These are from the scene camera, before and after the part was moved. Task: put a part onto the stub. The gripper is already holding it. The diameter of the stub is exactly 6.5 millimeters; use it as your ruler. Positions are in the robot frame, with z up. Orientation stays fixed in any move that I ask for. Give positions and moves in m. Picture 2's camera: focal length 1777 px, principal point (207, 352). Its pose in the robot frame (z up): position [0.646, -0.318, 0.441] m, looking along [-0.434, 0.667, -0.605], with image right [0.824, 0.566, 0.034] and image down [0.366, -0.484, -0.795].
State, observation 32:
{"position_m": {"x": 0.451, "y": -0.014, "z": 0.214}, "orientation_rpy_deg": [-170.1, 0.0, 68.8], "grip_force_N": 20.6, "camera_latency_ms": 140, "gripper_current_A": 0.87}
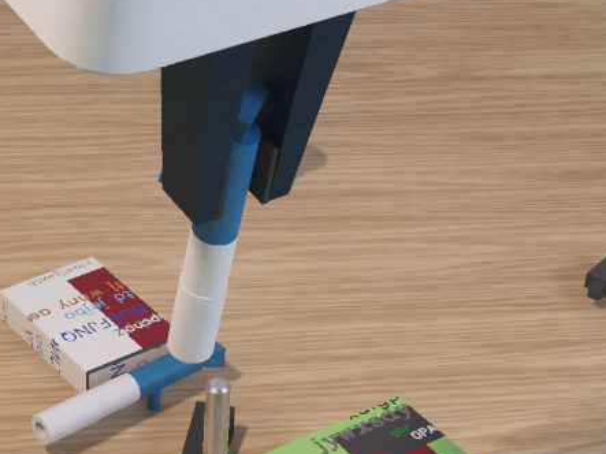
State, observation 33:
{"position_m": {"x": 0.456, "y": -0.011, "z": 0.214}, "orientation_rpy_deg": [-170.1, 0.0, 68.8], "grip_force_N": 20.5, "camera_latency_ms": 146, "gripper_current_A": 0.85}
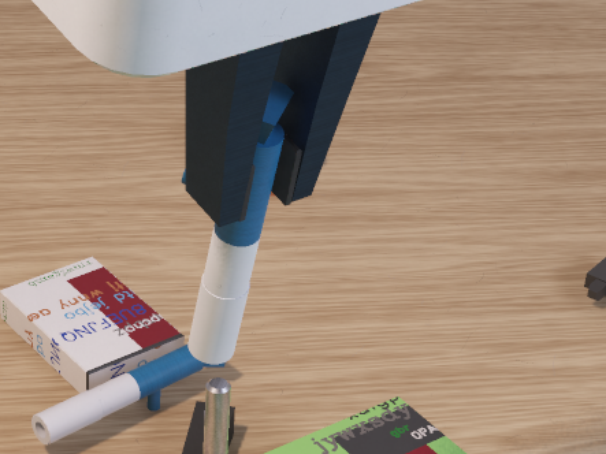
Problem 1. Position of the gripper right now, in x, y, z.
{"x": 0.456, "y": -0.011, "z": 0.214}
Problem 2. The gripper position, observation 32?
{"x": 0.451, "y": -0.014, "z": 0.214}
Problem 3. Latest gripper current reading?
0.85 A
